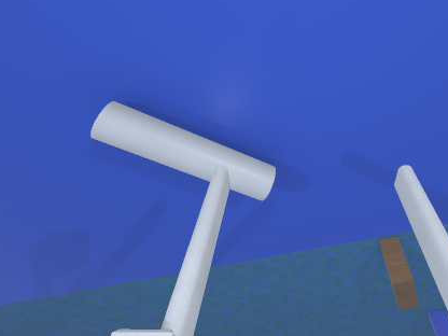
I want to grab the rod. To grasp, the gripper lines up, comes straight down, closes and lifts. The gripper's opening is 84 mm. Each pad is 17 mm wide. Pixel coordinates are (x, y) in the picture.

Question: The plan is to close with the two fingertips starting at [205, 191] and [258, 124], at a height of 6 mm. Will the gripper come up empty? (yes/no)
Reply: yes
